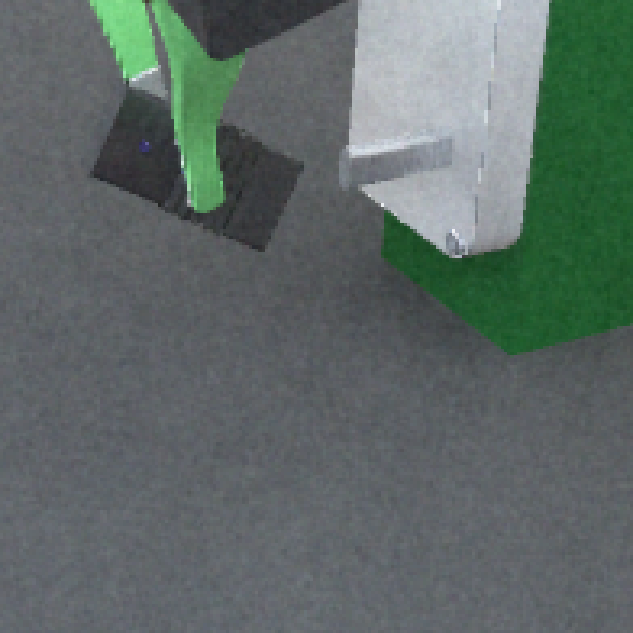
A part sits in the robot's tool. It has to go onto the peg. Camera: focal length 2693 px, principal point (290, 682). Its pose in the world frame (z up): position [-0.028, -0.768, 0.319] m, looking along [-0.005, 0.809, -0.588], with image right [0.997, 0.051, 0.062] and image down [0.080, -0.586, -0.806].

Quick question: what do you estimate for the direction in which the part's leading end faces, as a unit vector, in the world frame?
[0.86, 0.25, -0.45]

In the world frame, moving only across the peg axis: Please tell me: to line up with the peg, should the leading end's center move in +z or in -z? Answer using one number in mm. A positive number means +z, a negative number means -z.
4.2

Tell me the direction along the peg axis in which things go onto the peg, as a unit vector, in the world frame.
[0.82, 0.57, 0.00]

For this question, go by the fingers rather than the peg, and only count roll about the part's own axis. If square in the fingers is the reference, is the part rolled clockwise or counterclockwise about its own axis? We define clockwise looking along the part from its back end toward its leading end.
Counterclockwise

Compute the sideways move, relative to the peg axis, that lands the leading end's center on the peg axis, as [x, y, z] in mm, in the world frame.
[0.2, -0.2, 4.2]

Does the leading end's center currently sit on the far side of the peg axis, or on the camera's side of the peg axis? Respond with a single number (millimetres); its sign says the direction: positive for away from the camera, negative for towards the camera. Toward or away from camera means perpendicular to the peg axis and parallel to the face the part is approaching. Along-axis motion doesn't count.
2.3

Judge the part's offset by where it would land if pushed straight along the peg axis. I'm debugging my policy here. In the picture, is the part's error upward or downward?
Downward

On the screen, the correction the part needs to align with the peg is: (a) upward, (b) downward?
(a) upward

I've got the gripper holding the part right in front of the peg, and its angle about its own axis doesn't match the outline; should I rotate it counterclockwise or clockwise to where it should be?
Rotate it 9° clockwise.

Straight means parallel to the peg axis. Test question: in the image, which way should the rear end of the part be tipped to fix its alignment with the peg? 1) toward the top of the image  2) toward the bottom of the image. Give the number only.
2
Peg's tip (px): (344, 168)
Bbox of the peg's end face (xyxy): [338, 147, 351, 189]
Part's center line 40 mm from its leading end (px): (119, 133)
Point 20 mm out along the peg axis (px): (270, 184)
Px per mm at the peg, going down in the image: 4.4
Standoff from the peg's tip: 18.9 mm
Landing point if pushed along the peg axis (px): (342, 185)
